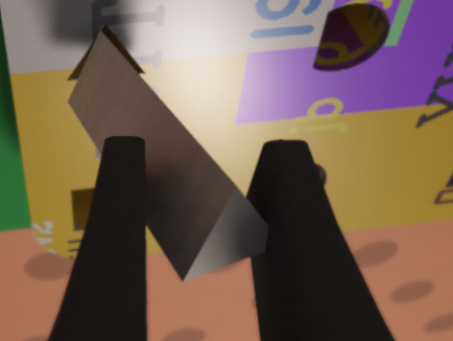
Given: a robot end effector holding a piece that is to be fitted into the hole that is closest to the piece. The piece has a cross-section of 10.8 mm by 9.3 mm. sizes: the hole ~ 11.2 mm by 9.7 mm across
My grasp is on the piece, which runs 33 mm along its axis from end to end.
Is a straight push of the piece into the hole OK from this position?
Not yet. Swing the piece's rear end 16 degrees left and 12 degrees farther from the camera, pivoting on its leading end. Move the piece 1 mm right and 1 mm farther from the camera. Then push it straight in.
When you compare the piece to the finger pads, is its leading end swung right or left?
left
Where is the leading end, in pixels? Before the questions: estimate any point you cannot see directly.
(103, 71)
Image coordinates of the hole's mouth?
(106, 60)
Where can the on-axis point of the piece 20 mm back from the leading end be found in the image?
(171, 157)
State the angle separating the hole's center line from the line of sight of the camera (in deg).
44
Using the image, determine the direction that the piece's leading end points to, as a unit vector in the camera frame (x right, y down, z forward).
[-0.37, -0.43, 0.83]
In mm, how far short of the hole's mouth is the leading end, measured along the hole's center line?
4 mm
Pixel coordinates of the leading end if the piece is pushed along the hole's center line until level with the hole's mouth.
(100, 53)
